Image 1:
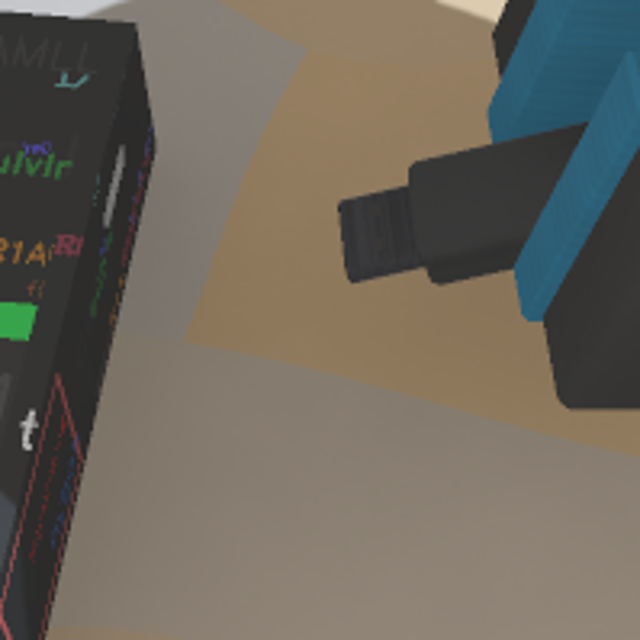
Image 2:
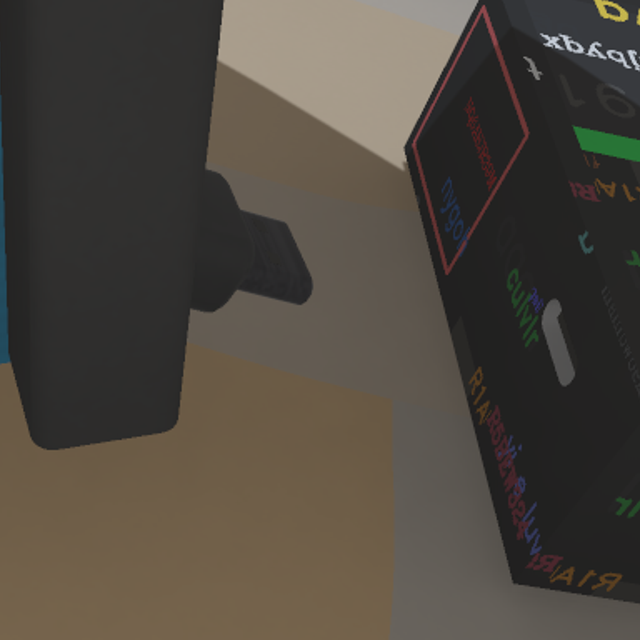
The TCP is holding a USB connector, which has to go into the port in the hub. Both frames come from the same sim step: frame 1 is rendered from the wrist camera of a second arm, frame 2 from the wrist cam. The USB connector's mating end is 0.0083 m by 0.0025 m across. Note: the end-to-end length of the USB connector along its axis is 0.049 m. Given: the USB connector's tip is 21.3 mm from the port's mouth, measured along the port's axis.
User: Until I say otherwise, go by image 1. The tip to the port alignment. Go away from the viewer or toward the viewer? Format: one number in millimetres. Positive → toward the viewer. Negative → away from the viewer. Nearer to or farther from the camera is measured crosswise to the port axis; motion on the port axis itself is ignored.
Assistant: -1.7
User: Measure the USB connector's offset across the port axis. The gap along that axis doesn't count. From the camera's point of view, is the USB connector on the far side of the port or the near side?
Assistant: The near side
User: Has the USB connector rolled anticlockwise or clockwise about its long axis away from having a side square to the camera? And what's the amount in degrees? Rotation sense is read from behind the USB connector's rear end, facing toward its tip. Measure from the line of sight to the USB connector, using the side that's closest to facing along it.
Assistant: clockwise, 32°
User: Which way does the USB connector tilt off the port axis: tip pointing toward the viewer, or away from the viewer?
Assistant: away
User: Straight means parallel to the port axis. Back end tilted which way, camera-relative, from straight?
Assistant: Toward the camera.
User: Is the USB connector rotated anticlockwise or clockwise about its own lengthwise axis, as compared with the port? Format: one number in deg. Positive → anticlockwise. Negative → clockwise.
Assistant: 1
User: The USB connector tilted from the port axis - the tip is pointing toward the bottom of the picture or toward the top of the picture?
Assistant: down
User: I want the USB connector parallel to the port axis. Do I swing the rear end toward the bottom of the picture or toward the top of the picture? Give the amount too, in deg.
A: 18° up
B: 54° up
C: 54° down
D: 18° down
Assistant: D
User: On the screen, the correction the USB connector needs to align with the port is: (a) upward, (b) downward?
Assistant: (a) upward
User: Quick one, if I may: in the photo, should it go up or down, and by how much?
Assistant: Up, 3.1 mm
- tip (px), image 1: (344, 242)
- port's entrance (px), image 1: (114, 185)
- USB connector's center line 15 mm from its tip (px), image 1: (508, 204)
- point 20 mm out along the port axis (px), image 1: (335, 205)
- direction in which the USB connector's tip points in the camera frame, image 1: [-0.97, 0.23, 0.08]
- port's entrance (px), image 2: (559, 341)
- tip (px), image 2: (292, 263)
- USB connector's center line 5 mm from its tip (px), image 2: (240, 249)
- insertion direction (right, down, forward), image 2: [0.97, 0.16, 0.16]
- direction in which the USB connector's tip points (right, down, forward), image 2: [0.88, 0.14, 0.46]
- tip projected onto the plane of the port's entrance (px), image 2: (548, 312)
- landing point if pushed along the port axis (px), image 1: (107, 220)
